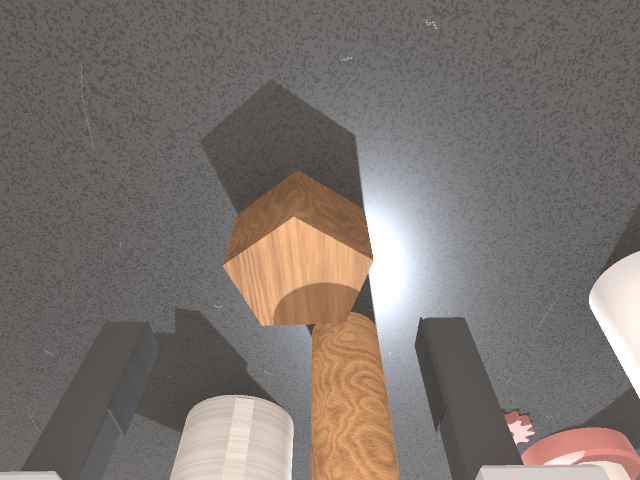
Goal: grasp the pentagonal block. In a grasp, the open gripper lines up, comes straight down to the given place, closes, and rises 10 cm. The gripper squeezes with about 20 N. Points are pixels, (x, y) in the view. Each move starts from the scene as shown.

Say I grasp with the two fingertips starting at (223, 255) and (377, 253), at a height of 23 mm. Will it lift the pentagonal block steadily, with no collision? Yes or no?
Yes

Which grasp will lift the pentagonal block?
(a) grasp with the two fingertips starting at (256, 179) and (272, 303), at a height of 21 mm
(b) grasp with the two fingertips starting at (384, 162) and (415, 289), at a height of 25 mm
(a)

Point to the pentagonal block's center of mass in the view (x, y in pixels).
(301, 253)
